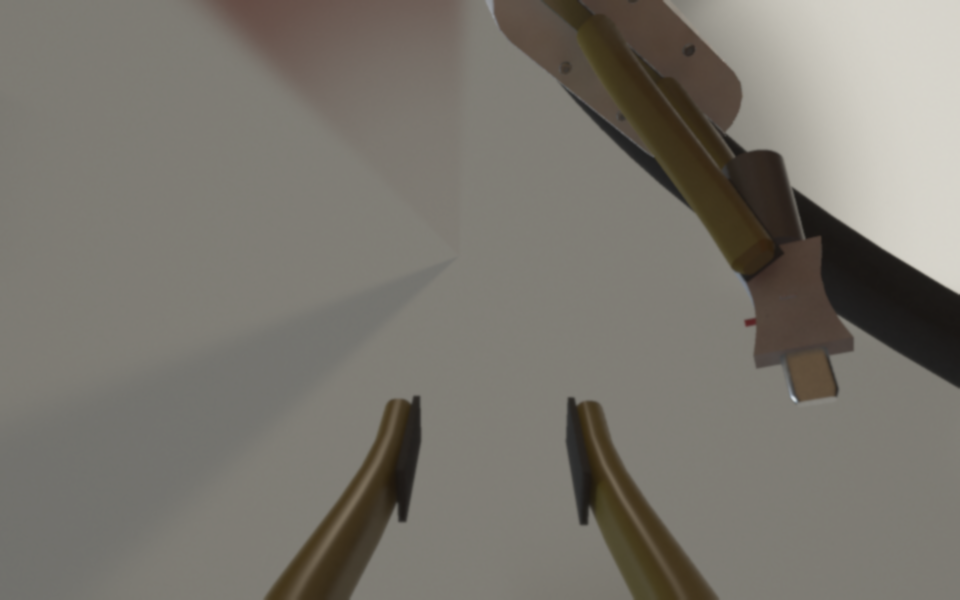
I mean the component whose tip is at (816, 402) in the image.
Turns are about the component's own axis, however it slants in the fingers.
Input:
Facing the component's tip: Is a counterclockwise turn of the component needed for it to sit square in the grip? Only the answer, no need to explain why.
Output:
Yes
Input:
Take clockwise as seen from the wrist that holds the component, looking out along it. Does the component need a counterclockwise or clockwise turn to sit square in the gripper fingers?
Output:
Clockwise
